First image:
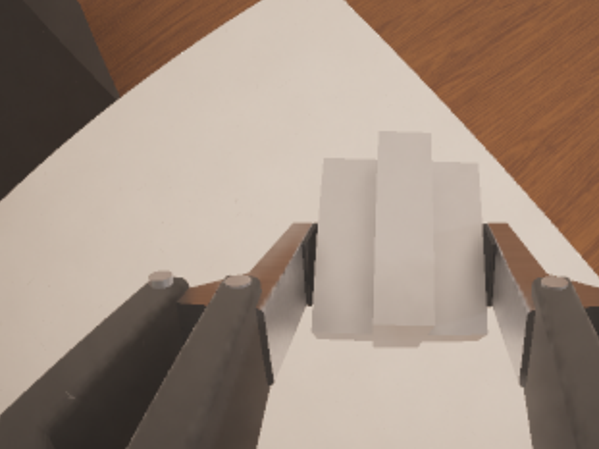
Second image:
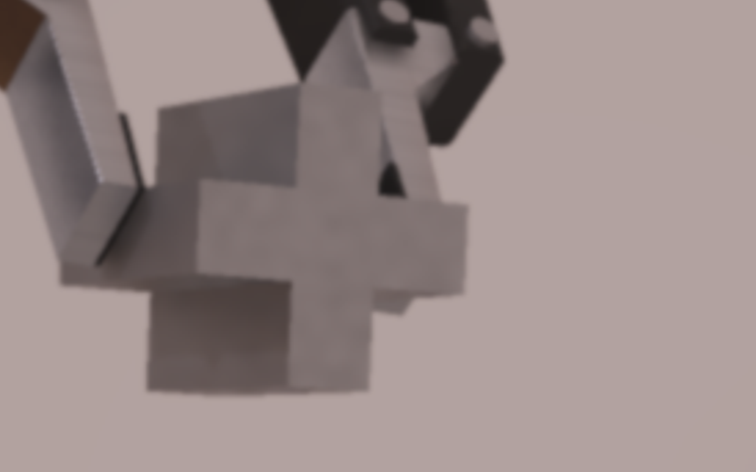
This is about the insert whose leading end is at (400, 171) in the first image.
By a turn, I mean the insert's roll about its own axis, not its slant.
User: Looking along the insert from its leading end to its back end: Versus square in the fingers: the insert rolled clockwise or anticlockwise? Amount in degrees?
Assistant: anticlockwise, 4 deg
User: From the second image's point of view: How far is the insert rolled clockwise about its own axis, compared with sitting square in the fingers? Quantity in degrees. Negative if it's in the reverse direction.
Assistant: -4
